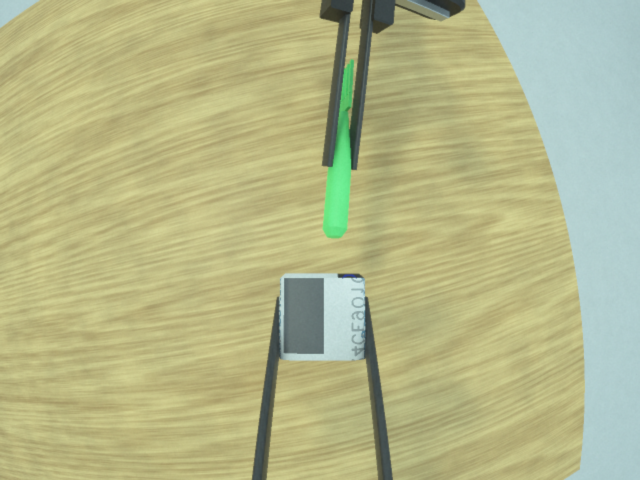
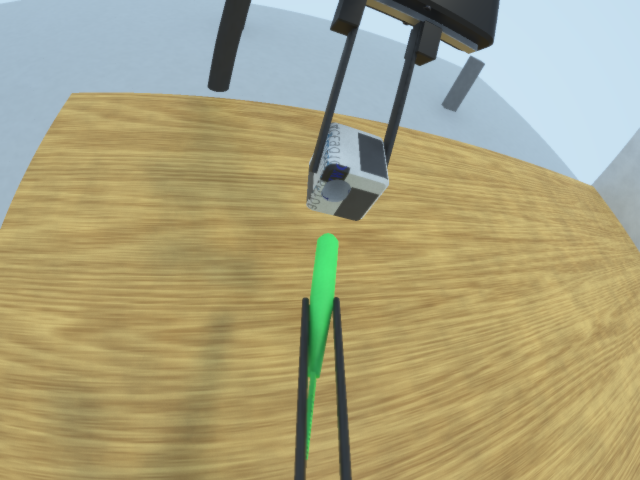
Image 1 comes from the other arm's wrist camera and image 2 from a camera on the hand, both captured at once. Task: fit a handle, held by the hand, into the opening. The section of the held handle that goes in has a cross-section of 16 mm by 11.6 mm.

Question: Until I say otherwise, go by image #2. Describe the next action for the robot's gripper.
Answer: Swing the handle's back end 4° to the right and 4° away from the viewer, pivoting on its leading end. Twist it 20° clockwise, as seen from its back end. Move the handle 3.9 mm to the right and 13.4 mm toward the viewer. Then guide it straight in.
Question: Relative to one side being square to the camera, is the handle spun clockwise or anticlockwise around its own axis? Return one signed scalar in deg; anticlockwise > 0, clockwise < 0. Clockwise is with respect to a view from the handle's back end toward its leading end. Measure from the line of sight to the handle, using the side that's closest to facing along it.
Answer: 3
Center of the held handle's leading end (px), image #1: [334, 236]
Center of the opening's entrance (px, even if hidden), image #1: [338, 276]
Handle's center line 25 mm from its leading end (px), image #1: [337, 192]
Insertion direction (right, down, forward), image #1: [0.00, 0.98, -0.22]
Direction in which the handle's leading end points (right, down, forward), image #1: [-0.09, 0.98, -0.19]
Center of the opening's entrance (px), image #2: [335, 191]
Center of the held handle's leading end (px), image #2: [328, 238]
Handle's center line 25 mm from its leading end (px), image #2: [324, 277]
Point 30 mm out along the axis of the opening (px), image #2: [335, 236]
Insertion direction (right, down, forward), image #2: [0.02, -0.83, 0.55]
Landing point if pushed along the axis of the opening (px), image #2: [328, 206]
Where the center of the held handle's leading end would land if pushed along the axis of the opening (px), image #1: [334, 279]
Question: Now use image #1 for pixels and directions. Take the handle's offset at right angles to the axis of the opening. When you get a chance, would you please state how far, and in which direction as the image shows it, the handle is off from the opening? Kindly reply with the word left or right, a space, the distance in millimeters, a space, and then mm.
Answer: left 1.8 mm
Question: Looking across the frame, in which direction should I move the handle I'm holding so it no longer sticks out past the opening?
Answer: To the right.
